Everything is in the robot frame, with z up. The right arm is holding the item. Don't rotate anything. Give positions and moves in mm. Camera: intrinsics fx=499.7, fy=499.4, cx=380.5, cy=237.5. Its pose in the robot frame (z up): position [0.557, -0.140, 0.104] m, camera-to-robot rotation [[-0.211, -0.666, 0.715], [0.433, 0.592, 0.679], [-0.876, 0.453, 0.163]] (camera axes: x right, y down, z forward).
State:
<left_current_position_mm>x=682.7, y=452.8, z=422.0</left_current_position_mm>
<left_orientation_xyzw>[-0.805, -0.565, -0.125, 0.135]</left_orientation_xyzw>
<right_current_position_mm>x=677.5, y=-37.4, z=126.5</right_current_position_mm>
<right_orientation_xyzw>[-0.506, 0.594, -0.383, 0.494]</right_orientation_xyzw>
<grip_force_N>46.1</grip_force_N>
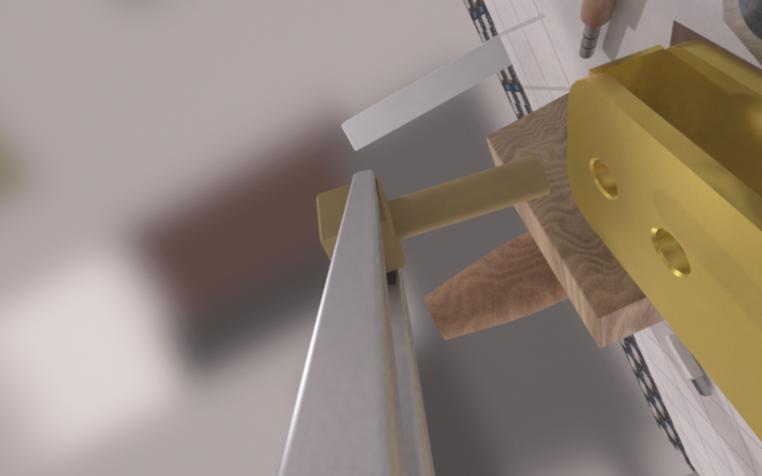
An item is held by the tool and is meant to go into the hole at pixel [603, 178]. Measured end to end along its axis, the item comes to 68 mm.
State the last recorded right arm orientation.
[-0.506, 0.594, -0.383, 0.494]
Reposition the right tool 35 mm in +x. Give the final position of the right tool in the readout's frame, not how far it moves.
x=712.5, y=-37.4, z=126.5
